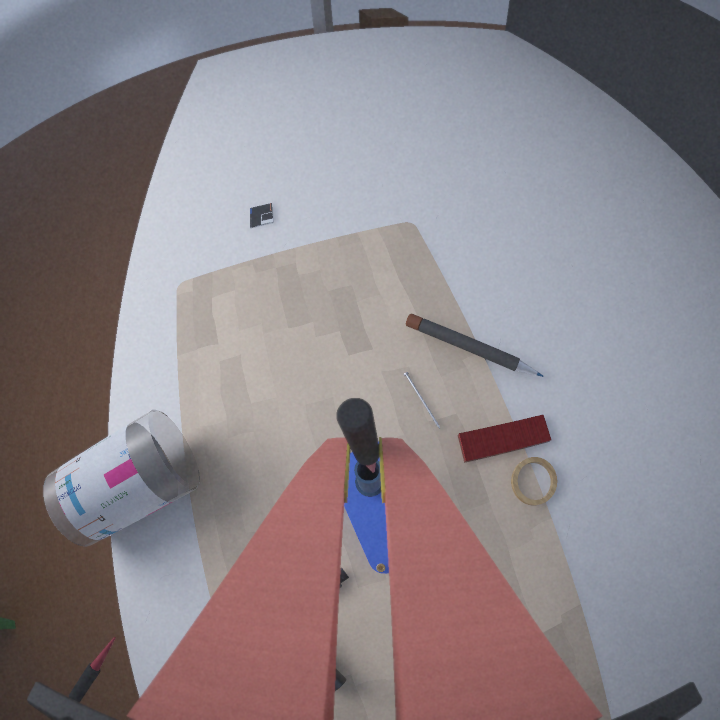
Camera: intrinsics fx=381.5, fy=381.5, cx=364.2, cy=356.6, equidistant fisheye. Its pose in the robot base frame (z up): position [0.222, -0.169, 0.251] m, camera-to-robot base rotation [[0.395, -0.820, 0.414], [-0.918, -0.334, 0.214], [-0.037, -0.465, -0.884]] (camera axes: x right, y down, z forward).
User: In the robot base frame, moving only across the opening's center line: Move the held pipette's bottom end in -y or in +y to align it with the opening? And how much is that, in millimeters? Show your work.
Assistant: Move right ≈ -2.8 mm, along [0.40, -0.92, 0.00]
Move down in the image ≈ -2.5 mm, along [-0.92, -0.40, 0.00]
y: -2.8 × -0.92 + -2.5 × -0.4 = 3.6 mm
=> +y, 3.6 mm
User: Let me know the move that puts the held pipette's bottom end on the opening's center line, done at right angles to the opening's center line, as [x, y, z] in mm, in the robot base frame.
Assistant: [1.2, 3.6, 0.0]
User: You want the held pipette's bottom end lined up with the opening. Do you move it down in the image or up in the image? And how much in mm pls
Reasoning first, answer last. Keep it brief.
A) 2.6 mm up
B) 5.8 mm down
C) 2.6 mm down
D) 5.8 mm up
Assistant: Bottom at (373, 470), opening at (368, 469)
Gap along the axis ≈ 10.3 mm
Pushed straight in, it lands at (373, 474)
Its miss has a component of 4.7 px down in the image
Scale that way ≈ 1.84 px/mm
Offset = 4.7 / 1.84 = 2.6 mm
=> A
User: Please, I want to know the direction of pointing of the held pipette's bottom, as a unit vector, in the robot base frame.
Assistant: [0.02, -0.04, -1.00]
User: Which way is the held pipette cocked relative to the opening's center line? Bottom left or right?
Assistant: right
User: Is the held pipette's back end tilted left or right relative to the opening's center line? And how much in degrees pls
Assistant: left, 3°
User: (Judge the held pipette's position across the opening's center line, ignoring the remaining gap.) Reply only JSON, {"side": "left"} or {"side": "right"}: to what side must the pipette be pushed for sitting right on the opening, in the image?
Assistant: {"side": "left"}
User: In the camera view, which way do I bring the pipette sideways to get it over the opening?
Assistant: To the left
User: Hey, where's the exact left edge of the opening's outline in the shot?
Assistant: (357, 469)
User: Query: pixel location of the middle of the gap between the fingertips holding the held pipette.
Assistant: (364, 442)
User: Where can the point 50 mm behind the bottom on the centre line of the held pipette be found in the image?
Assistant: (365, 447)
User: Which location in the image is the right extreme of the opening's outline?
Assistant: (379, 469)
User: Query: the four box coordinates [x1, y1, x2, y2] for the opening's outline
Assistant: [357, 459, 379, 480]
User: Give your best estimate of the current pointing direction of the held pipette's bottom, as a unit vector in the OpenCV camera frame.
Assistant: [0.08, 0.46, 0.88]
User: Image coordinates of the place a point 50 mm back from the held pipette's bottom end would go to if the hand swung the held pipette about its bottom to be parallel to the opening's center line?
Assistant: (371, 446)
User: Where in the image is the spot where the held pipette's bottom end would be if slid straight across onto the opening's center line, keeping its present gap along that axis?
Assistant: (367, 466)
